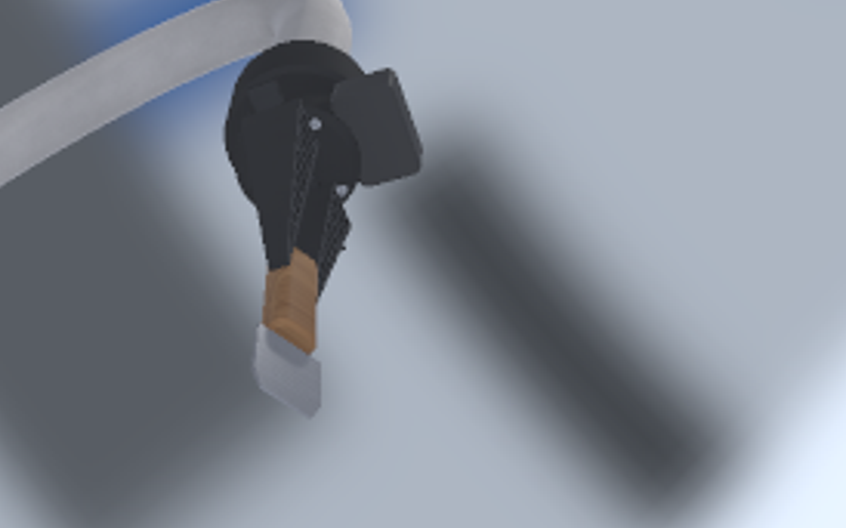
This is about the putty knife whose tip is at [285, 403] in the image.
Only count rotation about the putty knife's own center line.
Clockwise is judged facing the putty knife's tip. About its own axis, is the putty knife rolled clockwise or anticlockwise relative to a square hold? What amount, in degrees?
anticlockwise, 31.0°

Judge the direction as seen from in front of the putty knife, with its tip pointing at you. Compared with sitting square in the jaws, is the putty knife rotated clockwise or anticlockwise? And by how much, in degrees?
anticlockwise, 31.0°

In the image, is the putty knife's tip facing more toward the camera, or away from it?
toward

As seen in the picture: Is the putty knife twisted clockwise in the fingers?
no
